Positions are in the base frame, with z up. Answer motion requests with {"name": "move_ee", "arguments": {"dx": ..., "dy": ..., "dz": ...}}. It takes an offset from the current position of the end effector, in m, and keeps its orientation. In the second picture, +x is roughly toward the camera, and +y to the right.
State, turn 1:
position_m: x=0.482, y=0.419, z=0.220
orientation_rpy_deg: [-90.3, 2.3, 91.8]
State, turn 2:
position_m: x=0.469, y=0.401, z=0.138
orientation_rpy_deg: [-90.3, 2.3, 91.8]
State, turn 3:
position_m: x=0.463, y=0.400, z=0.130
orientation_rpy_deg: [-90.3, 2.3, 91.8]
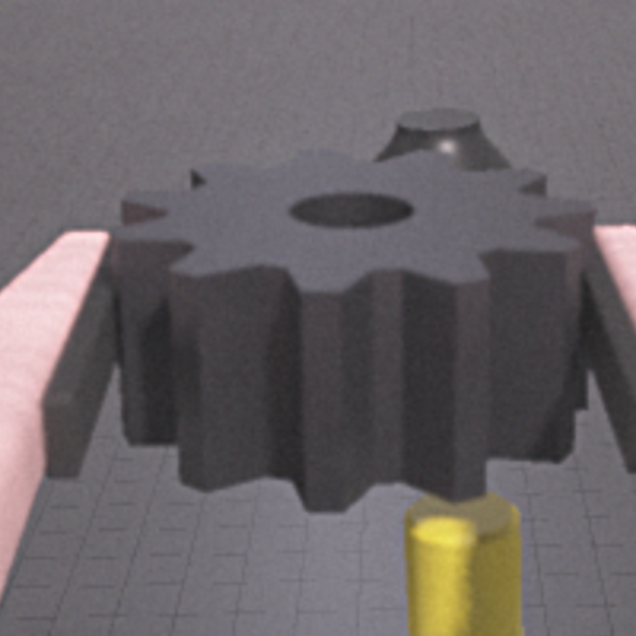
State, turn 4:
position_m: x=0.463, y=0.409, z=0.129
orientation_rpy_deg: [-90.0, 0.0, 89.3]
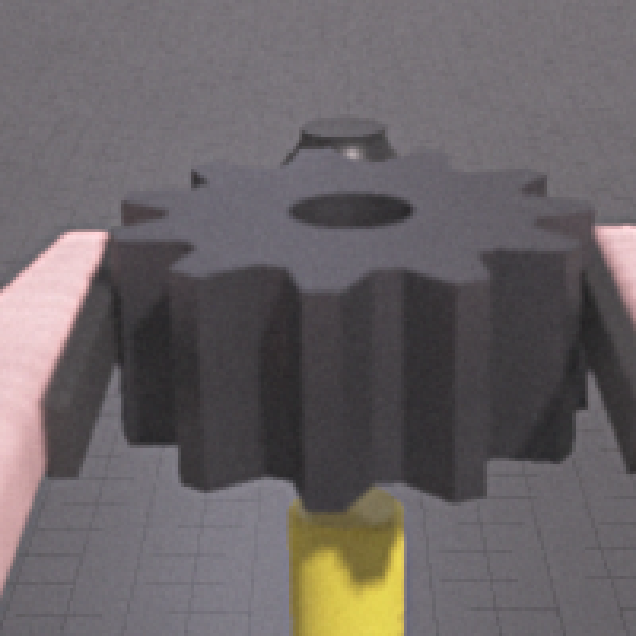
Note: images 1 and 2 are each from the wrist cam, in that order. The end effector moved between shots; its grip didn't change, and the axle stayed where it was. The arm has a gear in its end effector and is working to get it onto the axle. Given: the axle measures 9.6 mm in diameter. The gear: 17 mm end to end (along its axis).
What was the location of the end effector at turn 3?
x=0.463, y=0.400, z=0.130

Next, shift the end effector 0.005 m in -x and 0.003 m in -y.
{"name": "move_ee", "arguments": {"dx": -0.005, "dy": -0.003, "dz": 0.000}}

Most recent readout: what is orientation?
[-90.0, 0.0, 89.3]
